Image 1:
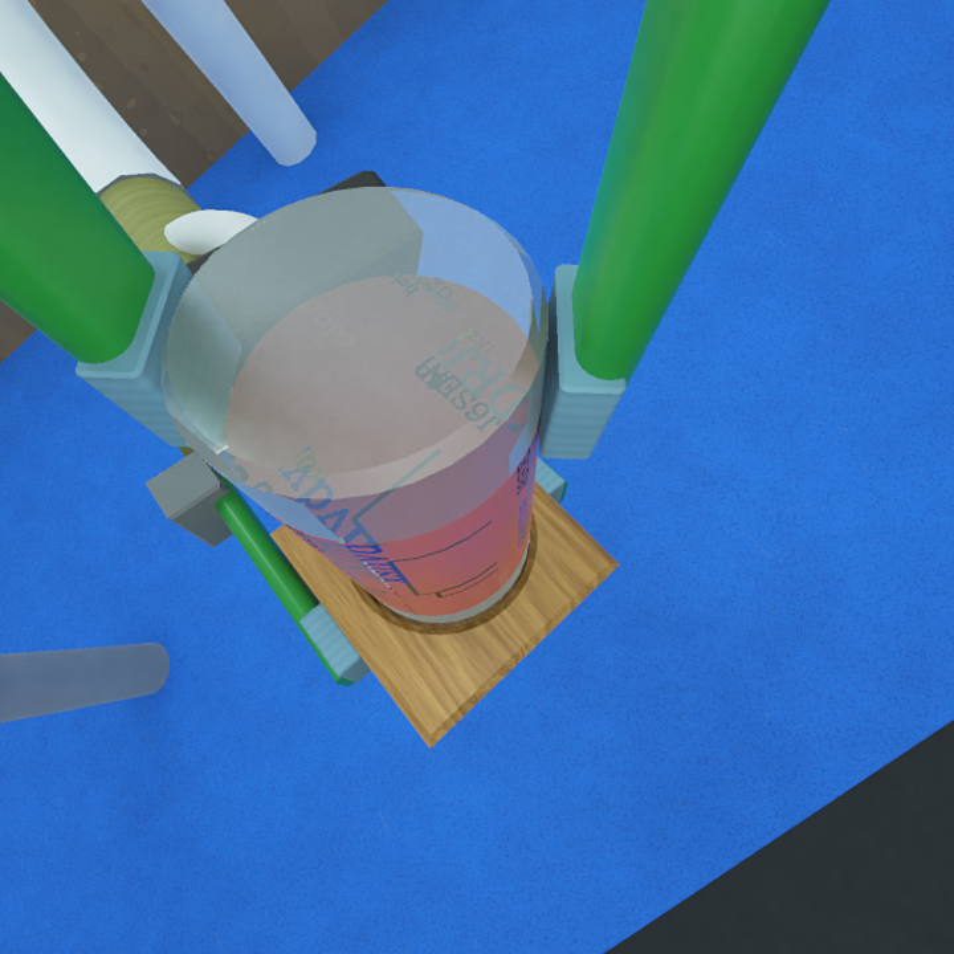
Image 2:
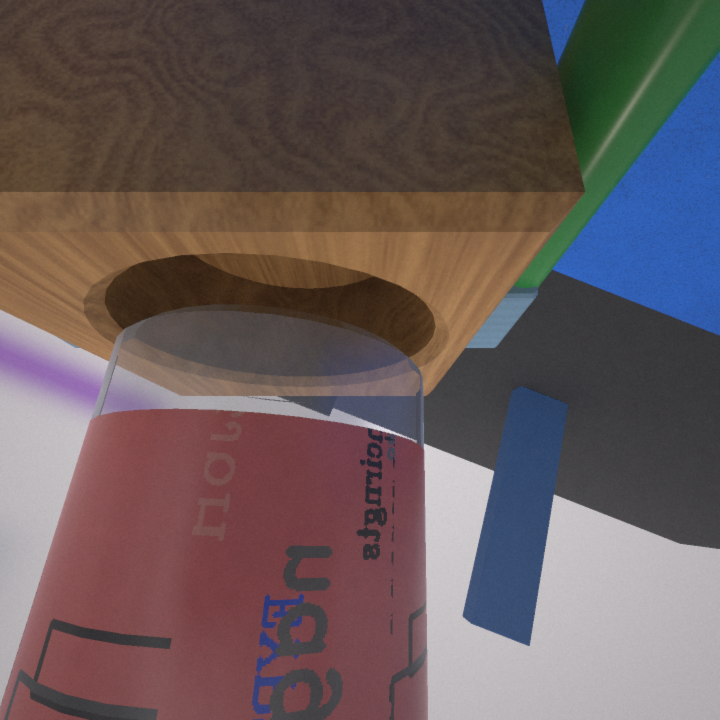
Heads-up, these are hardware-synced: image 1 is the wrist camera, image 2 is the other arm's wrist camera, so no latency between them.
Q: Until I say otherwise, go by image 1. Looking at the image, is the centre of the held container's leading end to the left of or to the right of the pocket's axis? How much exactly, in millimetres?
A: Right, 0.5 mm
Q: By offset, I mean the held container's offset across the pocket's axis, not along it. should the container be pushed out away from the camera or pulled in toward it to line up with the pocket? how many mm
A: pushed out away from the camera, 1.6 mm
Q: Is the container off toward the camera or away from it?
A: toward
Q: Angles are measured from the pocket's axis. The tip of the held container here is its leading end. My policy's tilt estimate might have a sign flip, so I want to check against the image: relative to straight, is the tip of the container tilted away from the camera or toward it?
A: The tip is tilted toward the camera.
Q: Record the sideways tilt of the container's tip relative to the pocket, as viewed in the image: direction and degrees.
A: Right, 4.1°
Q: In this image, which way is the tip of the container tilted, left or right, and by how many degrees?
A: Right, 4.1 degrees
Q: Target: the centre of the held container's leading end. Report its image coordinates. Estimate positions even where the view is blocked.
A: (442, 535)
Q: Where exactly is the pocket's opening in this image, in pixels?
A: (440, 534)
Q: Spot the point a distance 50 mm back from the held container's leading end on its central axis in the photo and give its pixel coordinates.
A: (408, 452)
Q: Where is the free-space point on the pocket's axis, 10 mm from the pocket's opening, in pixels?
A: (438, 523)
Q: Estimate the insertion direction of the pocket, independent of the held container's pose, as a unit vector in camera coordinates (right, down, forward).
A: [-0.01, 0.41, 0.91]
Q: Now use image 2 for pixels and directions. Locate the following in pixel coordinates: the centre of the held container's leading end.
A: (280, 369)
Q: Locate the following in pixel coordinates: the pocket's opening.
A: (282, 347)
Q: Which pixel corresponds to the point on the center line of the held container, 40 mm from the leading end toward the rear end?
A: (243, 651)
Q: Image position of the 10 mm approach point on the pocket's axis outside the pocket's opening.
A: (278, 405)
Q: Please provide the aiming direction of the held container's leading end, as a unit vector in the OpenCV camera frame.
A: [0.05, -0.93, 0.36]
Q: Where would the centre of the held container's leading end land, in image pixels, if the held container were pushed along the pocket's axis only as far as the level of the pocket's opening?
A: (282, 350)
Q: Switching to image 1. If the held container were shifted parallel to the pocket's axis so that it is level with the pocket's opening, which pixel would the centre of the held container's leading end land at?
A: (443, 539)
